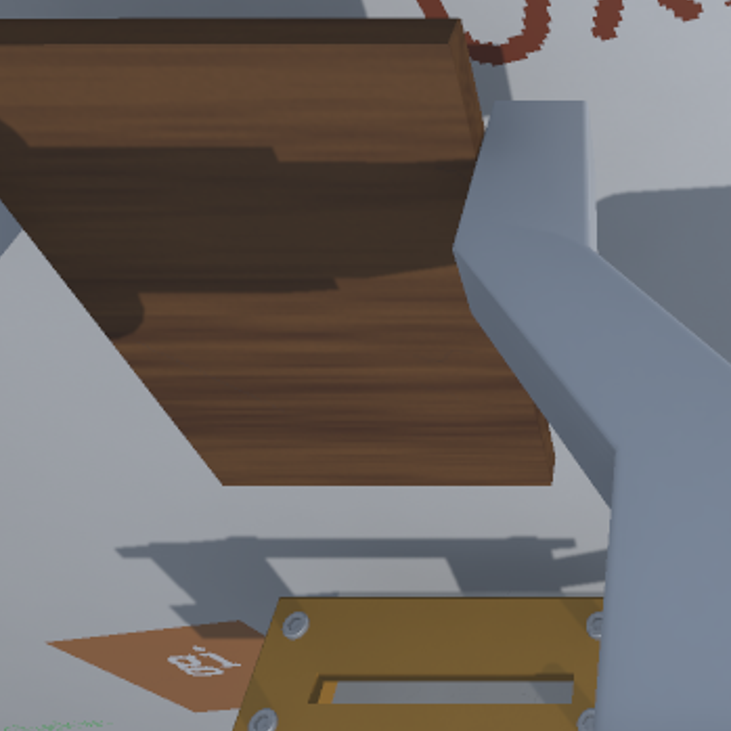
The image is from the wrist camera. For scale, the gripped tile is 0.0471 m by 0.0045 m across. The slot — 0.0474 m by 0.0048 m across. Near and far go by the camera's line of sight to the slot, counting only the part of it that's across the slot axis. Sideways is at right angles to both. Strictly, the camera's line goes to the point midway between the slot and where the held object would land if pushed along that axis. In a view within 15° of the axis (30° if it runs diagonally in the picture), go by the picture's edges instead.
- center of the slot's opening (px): [442, 688]
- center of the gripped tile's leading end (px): [392, 471]
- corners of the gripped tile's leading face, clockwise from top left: [236, 457], [555, 457], [552, 486], [223, 486]
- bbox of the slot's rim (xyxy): [307, 673, 574, 703]
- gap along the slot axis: 57 mm
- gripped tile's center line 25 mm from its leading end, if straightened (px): [343, 370]
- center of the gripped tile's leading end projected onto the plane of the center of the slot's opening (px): [464, 622]

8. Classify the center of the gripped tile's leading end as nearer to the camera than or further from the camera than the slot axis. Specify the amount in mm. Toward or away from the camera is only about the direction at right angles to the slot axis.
8 mm further

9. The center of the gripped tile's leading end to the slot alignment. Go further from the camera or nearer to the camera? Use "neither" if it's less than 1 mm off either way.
nearer

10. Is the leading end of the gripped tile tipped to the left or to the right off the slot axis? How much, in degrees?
0°

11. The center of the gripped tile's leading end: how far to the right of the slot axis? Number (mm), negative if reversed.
8

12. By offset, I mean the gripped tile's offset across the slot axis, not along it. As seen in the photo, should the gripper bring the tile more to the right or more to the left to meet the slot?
It should bring it more to the left.
